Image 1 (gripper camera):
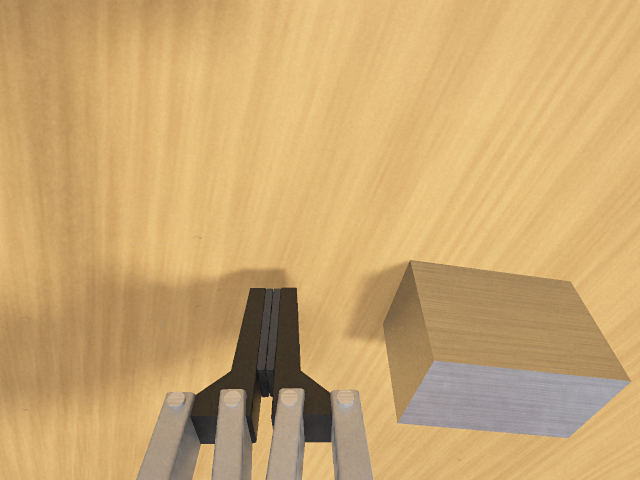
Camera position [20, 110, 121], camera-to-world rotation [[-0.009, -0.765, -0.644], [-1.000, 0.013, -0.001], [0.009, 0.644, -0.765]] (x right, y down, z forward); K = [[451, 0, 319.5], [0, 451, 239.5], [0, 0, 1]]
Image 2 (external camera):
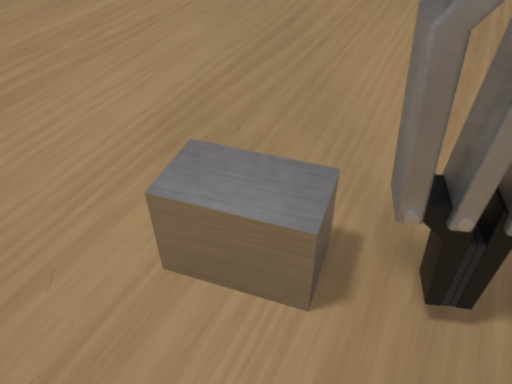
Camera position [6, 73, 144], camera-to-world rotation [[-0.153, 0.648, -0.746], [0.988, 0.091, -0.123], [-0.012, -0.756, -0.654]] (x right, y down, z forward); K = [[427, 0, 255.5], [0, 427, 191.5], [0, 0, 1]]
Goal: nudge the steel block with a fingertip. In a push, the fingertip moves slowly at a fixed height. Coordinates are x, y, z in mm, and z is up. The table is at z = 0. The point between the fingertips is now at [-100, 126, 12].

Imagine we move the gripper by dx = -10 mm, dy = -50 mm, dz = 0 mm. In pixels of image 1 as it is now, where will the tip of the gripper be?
[411, 319]

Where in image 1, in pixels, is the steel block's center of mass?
[488, 348]

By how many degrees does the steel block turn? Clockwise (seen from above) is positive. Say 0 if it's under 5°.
0
